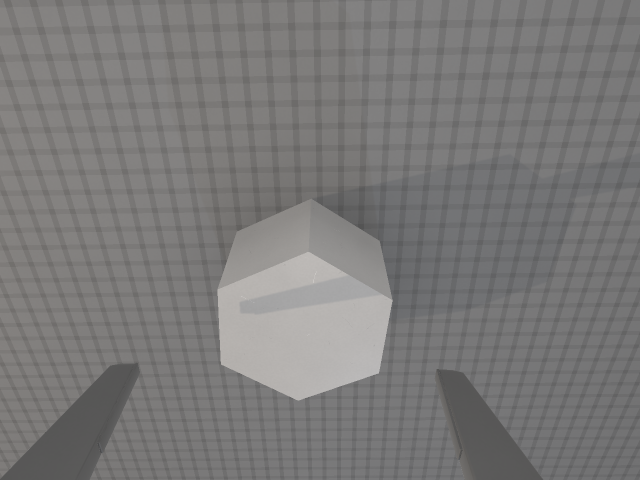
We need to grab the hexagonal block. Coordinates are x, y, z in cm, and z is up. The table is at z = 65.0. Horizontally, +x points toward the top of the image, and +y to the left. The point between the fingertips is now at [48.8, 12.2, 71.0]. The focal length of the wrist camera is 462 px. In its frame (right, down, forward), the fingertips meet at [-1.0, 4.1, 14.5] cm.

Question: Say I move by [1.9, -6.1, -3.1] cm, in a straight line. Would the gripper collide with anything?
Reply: Yes.
